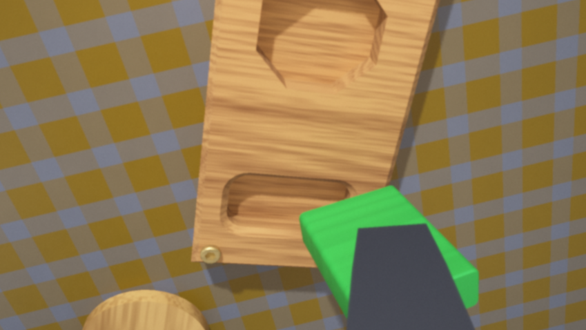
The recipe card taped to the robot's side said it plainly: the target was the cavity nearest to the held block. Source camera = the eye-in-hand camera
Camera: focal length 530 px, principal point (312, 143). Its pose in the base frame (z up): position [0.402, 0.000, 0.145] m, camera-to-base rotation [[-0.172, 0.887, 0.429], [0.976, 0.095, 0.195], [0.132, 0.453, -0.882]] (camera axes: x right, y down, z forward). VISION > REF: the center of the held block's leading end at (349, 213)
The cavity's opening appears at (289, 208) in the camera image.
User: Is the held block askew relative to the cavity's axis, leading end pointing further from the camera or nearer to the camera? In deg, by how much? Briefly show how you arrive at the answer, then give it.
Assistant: Leading end at (349, 213)
10 mm back along its center line: (363, 233)
If it were straight, that would be at (356, 235)
The difference has a component of 0.3 px nearer to the camera
At about 3.06 px/mm, that's 0.3 / 3.06 = 0.1 mm
Its tail end leans asin(0.1 / 10) = 1° that way, so its leading end points further from the camera
Answer: 1° further
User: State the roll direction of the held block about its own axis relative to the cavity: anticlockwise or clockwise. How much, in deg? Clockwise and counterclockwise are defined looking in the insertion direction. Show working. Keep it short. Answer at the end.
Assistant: Across its leading end, its midline runs from (301, 228) to (394, 199)
Matched to the cavity, that would run from (301, 215) to (393, 212)
So it's rolled about 17° anticlockwise
Answer: 17° anticlockwise
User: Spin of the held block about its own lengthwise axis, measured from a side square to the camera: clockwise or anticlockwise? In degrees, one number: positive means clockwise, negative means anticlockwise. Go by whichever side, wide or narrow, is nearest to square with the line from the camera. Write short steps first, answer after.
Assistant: Across its leading end, its midline runs from (301, 228) to (394, 199)
Square to the camera, that would run from (309, 244) to (388, 183)
So it's rolled about 25° clockwise
Answer: 25
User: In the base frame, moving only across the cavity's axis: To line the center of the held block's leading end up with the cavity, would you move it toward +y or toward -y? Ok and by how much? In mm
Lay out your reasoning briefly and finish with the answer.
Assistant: Move to the right ≈ -16.1 mm, along [-0.37, 0.93, 0.00]
Move further from the camera ≈ 0.9 mm, along [0.93, 0.37, 0.00]
y: -16.1 × 0.93 + 0.9 × 0.37 = -14.6 mm
Answer: 14.6 mm -y
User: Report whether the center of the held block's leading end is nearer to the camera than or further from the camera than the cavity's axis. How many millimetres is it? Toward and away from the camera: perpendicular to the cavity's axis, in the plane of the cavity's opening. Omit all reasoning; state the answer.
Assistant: 0.9 mm nearer
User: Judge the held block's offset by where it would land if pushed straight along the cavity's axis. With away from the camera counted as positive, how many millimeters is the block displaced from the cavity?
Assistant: -0.9 mm
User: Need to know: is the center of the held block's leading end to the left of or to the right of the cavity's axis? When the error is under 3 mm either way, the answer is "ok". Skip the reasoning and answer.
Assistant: right
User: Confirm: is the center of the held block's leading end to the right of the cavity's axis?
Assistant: yes
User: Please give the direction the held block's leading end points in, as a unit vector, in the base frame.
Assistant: [0.09, -0.18, -0.98]
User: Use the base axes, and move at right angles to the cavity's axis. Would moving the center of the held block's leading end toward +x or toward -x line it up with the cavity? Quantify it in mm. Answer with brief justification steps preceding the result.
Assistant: Move to the right ≈ -16.1 mm, along [-0.37, 0.93, 0.00]
Move further from the camera ≈ 0.9 mm, along [0.93, 0.37, 0.00]
x: -16.1 × -0.37 + 0.9 × 0.93 = 6.8 mm
Answer: 6.8 mm +x
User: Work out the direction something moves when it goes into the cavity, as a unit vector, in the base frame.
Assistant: [0.00, 0.00, -1.00]
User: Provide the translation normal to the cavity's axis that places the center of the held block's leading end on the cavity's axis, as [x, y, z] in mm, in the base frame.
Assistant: [6.8, -14.6, 0.0]
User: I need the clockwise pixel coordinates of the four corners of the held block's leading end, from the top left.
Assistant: (299, 214), (393, 185), (395, 213), (304, 243)
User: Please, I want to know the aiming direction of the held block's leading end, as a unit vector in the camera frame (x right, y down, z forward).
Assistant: [-0.32, -0.39, 0.86]
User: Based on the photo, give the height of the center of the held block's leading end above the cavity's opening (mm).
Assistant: 10.9
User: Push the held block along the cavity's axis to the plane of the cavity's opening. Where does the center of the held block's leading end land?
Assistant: (341, 192)
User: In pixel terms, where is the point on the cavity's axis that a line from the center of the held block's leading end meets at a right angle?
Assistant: (293, 230)
